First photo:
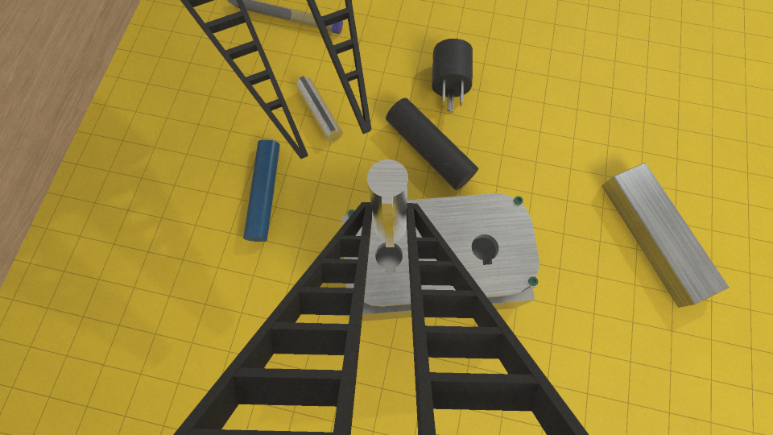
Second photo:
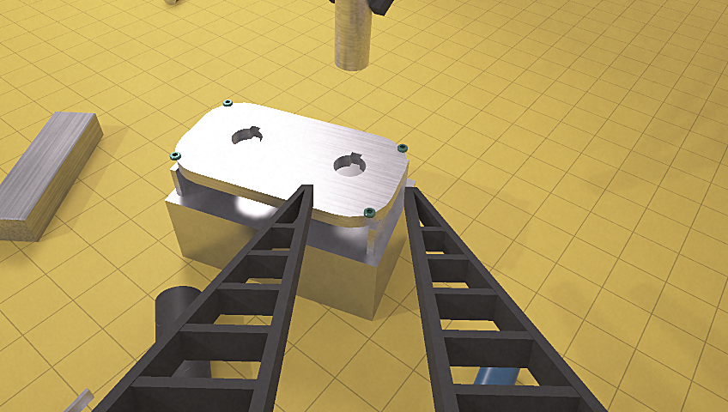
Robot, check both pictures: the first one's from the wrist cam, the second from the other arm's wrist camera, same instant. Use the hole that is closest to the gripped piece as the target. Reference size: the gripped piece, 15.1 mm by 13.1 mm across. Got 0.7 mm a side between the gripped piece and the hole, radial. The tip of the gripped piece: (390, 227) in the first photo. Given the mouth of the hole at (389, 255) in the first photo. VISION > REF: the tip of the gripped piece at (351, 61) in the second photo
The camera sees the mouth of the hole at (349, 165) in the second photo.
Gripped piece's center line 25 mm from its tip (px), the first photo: (389, 206)
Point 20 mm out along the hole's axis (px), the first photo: (389, 246)
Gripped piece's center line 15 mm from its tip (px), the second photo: (353, 24)
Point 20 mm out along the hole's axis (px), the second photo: (350, 129)
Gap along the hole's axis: 51.4 mm
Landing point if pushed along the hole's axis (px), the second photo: (348, 165)
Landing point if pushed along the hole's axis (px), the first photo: (389, 255)

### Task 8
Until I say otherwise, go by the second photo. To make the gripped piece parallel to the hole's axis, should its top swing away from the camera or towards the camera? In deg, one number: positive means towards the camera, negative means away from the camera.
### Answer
-2

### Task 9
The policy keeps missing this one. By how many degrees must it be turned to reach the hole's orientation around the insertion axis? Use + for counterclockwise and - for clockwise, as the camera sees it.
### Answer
6°

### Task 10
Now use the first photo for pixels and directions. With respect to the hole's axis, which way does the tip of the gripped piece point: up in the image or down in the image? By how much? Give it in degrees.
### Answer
1° down

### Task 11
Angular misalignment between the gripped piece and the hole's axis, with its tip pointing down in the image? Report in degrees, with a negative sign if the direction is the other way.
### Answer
1
